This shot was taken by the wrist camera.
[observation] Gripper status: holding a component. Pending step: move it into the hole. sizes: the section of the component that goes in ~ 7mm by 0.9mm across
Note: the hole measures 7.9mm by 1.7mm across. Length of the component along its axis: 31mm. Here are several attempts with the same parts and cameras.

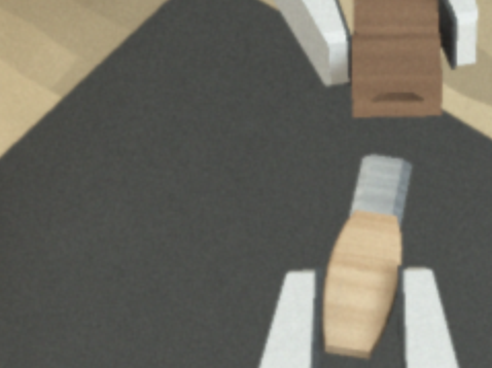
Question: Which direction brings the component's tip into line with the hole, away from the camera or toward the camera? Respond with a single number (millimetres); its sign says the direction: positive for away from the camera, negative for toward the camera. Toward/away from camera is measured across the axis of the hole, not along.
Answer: 0
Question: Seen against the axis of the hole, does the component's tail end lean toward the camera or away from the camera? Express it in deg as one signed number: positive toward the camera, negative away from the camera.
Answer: -10
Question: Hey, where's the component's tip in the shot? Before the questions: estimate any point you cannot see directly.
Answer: (387, 159)
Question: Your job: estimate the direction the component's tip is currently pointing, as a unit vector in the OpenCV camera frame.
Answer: [0.15, -0.82, 0.55]

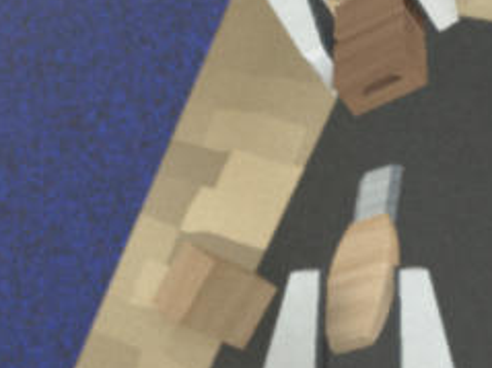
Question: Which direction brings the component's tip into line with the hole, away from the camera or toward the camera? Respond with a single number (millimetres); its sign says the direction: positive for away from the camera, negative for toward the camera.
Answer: 3
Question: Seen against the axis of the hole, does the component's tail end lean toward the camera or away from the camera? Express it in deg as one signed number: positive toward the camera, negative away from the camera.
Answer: -2
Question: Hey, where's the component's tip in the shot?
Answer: (380, 171)
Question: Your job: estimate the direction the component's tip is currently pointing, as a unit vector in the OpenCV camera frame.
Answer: [0.10, -0.74, 0.66]

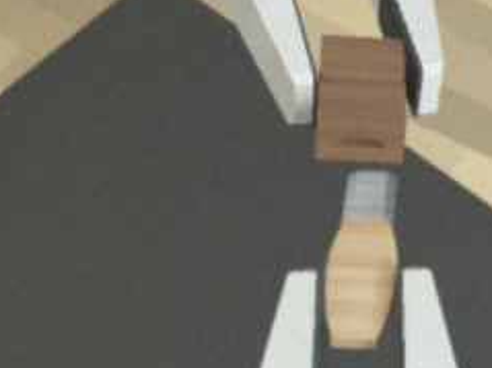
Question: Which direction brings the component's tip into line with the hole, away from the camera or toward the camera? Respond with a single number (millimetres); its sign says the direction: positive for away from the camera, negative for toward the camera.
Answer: 3
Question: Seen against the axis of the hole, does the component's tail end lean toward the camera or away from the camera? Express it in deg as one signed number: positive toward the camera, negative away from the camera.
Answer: 0
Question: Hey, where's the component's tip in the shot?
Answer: (372, 173)
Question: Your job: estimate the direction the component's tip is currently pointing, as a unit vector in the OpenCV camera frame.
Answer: [0.06, -0.72, 0.69]

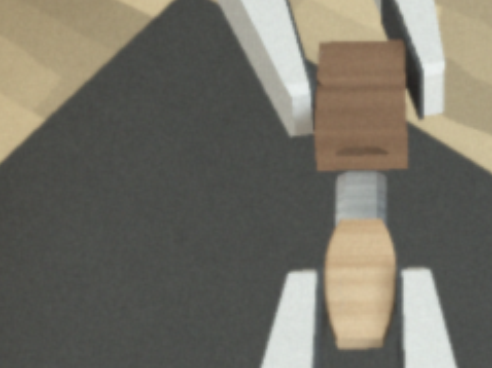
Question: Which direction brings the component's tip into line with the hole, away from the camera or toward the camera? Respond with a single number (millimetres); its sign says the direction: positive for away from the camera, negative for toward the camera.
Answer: 0
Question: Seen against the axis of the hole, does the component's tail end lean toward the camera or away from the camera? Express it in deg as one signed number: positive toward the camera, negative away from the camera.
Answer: 0
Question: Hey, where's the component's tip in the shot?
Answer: (361, 174)
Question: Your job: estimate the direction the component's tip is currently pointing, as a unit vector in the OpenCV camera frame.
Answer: [-0.02, -0.72, 0.69]
